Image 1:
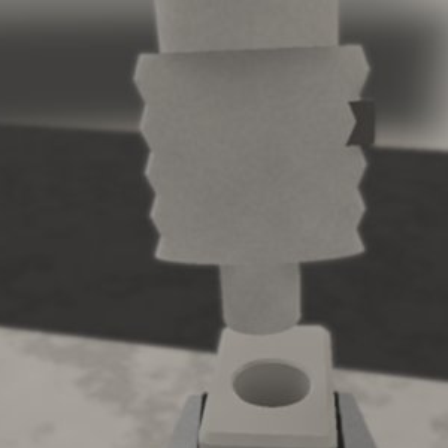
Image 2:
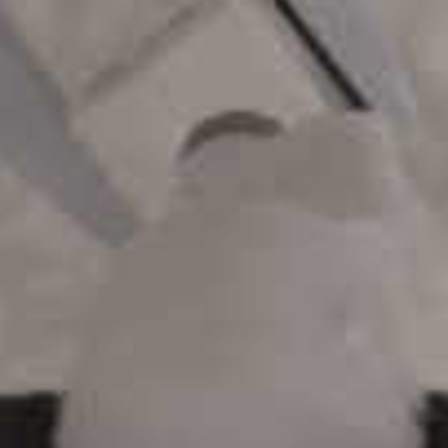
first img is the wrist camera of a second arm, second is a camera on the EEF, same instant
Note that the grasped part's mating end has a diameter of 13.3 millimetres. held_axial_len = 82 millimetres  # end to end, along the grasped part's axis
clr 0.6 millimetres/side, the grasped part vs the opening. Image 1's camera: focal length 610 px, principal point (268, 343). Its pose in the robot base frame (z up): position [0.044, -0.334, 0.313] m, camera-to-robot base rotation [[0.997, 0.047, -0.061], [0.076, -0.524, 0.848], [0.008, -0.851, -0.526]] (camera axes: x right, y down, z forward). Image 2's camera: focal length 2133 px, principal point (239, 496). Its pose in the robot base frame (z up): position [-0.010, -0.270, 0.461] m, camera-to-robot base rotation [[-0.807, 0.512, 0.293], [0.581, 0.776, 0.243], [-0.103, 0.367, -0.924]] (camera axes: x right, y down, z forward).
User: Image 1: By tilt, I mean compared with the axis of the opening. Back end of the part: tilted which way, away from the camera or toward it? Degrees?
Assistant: Away from the camera, 6°
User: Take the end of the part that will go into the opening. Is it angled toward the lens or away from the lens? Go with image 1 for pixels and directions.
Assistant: Toward the lens
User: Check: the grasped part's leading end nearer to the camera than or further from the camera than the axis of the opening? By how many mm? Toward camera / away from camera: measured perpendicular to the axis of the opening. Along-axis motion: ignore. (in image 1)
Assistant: 0.3 mm nearer
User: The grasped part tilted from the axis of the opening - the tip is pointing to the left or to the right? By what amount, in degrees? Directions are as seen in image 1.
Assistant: 2° right
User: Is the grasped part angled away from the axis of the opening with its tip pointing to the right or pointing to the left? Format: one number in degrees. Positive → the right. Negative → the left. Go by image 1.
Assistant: 2
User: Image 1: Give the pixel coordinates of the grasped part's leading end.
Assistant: (262, 319)
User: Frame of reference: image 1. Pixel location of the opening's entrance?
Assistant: (271, 381)
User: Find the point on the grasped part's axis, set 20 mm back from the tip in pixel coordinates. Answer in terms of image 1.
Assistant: (256, 204)
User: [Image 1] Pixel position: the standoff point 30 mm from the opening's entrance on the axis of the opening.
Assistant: (272, 227)
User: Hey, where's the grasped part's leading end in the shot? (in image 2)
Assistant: (239, 199)
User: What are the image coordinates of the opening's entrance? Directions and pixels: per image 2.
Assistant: (241, 182)
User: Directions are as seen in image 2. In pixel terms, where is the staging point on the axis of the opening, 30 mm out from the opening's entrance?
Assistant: (208, 257)
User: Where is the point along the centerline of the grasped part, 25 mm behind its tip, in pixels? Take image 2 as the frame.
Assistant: (239, 283)
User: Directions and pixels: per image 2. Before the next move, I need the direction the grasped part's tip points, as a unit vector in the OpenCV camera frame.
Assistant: [0.00, -0.41, 0.91]
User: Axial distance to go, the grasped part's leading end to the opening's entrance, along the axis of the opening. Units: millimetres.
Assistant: 13.2 mm
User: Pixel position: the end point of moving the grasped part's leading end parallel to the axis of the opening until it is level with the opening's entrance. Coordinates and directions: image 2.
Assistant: (252, 169)
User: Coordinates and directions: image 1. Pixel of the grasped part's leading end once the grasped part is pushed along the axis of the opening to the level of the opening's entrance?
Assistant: (262, 382)
